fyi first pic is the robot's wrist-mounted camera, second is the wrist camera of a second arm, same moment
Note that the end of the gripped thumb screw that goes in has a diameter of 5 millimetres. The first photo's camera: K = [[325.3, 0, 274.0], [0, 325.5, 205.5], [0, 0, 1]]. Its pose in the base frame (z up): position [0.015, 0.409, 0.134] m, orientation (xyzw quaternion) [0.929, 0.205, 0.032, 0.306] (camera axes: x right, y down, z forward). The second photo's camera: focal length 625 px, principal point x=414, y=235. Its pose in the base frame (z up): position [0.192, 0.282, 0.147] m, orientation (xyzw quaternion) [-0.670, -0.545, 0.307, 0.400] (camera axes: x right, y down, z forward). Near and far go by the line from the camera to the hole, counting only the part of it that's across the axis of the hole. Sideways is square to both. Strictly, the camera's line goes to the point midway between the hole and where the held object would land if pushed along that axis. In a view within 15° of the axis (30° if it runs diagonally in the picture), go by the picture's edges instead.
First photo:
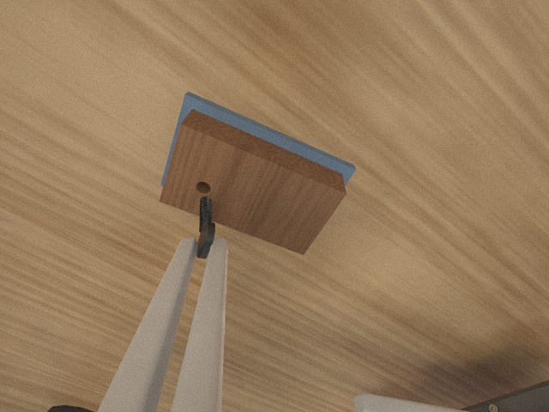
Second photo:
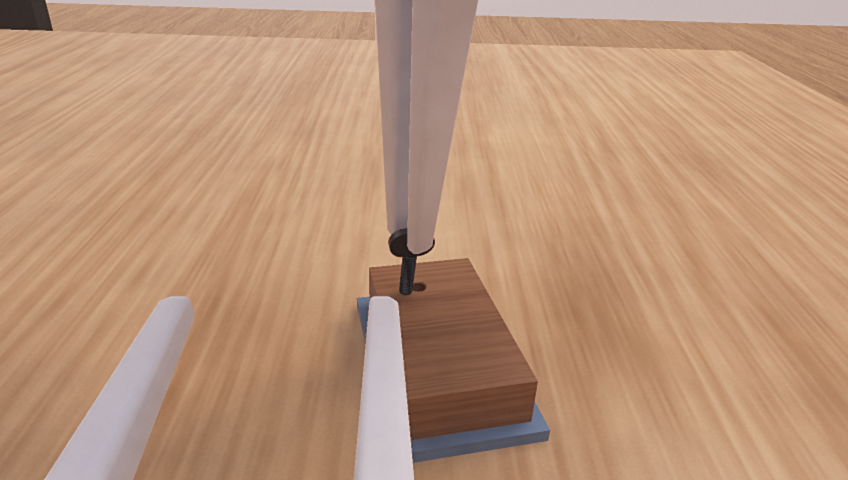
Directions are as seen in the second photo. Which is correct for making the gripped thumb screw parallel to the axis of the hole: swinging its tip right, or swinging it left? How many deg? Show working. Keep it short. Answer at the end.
Tip at x=405, y=290
10 mm back along its center line: x=407, y=271
If it were straight, that would be at x=406, y=266
The difference has a component of 2.0 px right
At about 2.9 px/mm, that's 2.0 / 2.9 = 0.7 mm
Its rear end leans asin(0.7 / 10) = 4° that way, so its tip points left
So: Right, 4 deg
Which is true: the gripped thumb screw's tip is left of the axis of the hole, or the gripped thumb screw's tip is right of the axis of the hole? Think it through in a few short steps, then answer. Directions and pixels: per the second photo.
Tip at x=405, y=290, hole at x=417, y=286
Gap along the axis ≈ 0.6 mm
Pushed straight in, it lands at x=405, y=292
Its miss has a component of 12.2 px left
Scale that way ≈ 2.8 px/mm
Offset = 12.2 / 2.8 = 4.4 mm
So: Left
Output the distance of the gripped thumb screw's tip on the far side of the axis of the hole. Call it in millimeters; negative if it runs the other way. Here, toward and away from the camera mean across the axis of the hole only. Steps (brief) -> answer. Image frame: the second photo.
The second photo: tip at x=405, y=290, hole at x=417, y=286
The first photo: tip at x=205, y=200, hole at x=203, y=188
Let g be the gap along the axis, d the offset away from the second photo's camera, and s the offset to the right in the second photo
s ≈ -4.3 mm
In the second photo it looks -1.7 mm out along the axis: 0.83 g + 0.56 d + 0.01 s = -1.7
In the first photo it looks 3.1 mm across the axis (right is positive): -0.98 d + 0.17 s = 3.1
Solving: g = 0.6 mm, d = -3.9 mm
So: -3.9
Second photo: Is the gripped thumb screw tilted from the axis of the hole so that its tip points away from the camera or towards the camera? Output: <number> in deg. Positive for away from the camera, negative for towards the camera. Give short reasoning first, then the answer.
If it were straight, the gripped thumb screw would be seen about 56° from end-on
It's seen about 43° from end-on
Its rear end leans 56 - 43 = 13° towards the camera, so its tip points away from the camera
So: 13
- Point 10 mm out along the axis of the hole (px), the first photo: x=197, y=201
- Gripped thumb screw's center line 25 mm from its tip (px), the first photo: x=205, y=242
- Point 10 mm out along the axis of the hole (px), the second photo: x=418, y=262
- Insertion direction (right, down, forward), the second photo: [-0.03, 0.87, 0.49]
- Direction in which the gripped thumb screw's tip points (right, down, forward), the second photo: [-0.09, 0.73, 0.67]
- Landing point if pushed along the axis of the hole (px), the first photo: x=206, y=199
